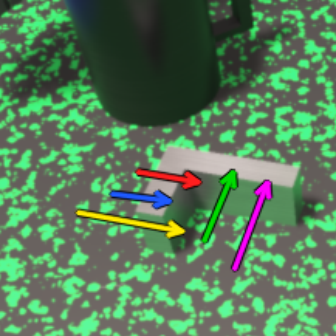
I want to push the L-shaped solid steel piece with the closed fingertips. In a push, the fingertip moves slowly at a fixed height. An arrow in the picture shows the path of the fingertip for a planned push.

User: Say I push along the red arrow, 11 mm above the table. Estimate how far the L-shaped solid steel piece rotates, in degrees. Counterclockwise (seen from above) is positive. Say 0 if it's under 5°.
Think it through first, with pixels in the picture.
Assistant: The push goes from (138, 171) to (198, 182).
In the picture, it goes mostly right.
The center of mass is at (212, 193). Projected to the push's height, it's at (214, 200).
The push's line passes above the center of mass.
Pushing right, above the center of mass, turns it clockwise.
Answer: -19
